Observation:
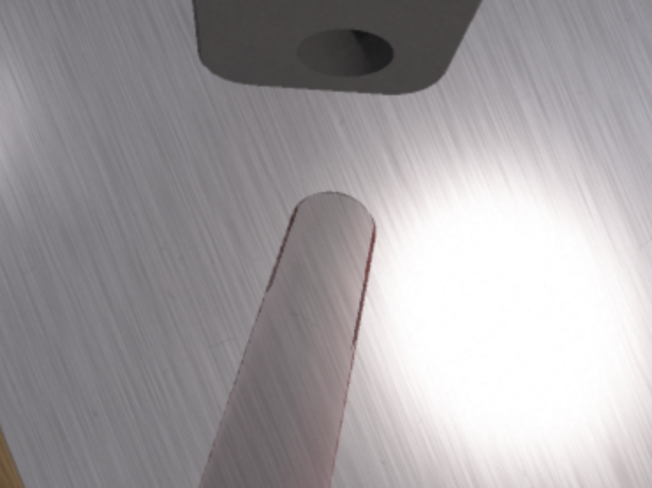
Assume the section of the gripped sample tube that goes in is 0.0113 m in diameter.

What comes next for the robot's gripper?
Swing the gripped sample tube's tail end 9° right and 33° away from the camera, pivoting on its tip. Move the gripped sample tube 1 mm right and 5 mm toward the camera. Then slide it straight in.
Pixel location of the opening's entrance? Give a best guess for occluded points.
(345, 54)
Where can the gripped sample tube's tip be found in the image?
(334, 222)
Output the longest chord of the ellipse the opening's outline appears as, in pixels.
97
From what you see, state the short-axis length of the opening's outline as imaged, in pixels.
48
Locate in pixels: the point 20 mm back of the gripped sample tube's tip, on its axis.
(302, 345)
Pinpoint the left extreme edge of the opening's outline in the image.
(296, 53)
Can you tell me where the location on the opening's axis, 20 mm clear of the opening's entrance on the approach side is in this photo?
(342, 191)
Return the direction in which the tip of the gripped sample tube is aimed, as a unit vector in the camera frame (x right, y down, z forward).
[0.16, -0.45, 0.88]
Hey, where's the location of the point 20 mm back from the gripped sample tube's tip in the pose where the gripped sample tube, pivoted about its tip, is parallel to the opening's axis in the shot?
(330, 390)
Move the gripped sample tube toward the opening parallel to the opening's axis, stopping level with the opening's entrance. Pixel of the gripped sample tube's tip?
(338, 70)
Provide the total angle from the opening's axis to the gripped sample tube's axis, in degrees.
34
